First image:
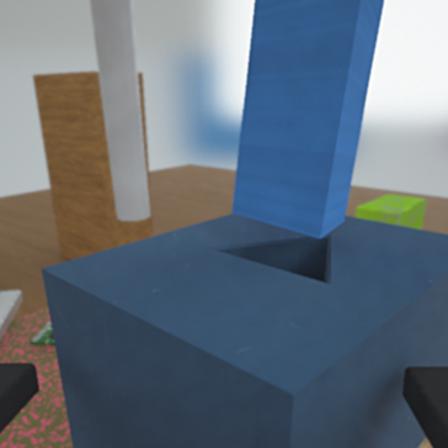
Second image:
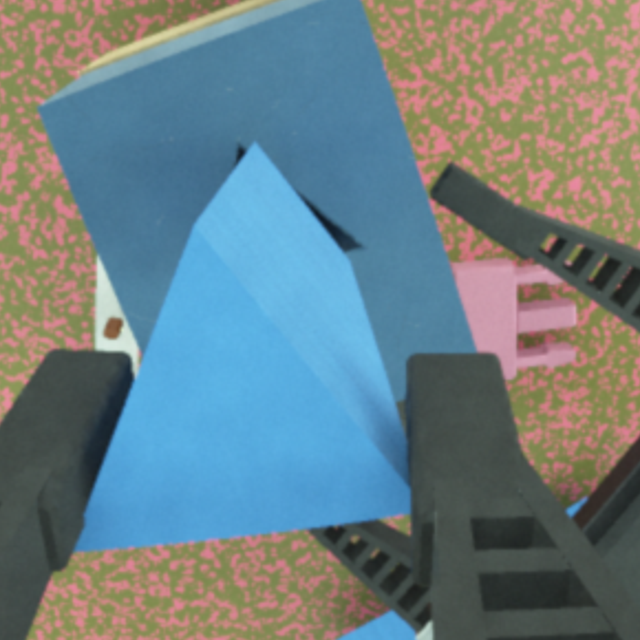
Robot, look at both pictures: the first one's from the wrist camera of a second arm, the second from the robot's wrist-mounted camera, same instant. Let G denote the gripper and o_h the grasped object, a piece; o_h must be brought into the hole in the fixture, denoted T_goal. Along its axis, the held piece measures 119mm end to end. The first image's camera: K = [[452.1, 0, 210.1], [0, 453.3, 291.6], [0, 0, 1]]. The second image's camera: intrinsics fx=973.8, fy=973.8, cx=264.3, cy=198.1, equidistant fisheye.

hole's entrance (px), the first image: (288, 253)
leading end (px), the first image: (297, 223)
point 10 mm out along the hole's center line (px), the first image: (290, 213)
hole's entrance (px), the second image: (271, 232)
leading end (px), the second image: (267, 228)
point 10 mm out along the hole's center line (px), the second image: (271, 246)
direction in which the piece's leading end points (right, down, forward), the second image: [0.03, -0.11, 0.99]
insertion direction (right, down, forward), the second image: [-0.01, -0.24, 0.97]
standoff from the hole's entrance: 7 mm
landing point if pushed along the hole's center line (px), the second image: (267, 219)
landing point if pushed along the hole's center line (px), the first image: (295, 250)
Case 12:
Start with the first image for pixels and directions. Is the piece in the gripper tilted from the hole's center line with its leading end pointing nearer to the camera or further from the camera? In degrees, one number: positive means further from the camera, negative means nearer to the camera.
-6
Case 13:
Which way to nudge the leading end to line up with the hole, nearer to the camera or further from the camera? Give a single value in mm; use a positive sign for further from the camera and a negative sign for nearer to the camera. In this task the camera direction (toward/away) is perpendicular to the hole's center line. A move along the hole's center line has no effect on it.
-2
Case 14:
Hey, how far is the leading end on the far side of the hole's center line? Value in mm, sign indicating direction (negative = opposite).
+2
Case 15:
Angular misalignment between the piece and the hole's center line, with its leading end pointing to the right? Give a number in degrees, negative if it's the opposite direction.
-5
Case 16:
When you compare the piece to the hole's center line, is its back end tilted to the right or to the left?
right
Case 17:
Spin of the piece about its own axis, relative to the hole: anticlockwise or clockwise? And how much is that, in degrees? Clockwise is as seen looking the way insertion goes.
12° clockwise
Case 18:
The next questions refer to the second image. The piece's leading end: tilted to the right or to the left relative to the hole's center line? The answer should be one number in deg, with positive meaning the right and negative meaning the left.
+2
